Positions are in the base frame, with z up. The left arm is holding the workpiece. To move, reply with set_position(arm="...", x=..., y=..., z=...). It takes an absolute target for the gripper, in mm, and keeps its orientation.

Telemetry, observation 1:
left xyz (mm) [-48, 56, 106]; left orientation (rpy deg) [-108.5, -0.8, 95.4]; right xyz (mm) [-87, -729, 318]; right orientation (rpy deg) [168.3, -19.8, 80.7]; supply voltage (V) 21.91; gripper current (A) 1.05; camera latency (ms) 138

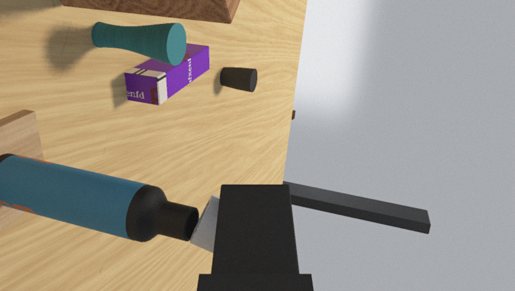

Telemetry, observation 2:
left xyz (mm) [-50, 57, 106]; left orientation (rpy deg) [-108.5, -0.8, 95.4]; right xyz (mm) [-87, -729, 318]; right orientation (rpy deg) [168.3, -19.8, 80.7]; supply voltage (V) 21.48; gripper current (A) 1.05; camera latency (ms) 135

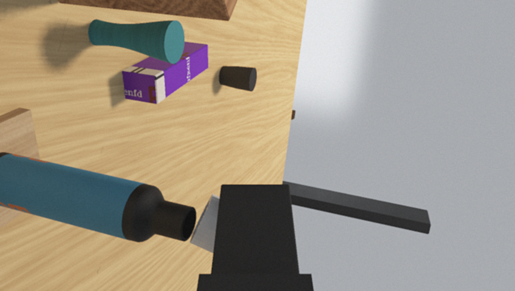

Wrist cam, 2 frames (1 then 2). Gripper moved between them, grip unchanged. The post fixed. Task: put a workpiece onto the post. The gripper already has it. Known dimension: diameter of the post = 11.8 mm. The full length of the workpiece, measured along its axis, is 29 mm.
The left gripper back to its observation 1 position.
set_position(arm="left", x=-48, y=56, z=106)
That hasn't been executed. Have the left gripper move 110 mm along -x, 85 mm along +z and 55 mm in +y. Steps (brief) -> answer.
Now at [-50, 57, 106]
Move by [-110, 55, 85]
x: -50 - 110 = -160
y: 57 + 55 = 112
z: 106 + 85 = 191
So: set_position(arm="left", x=-160, y=112, z=191)
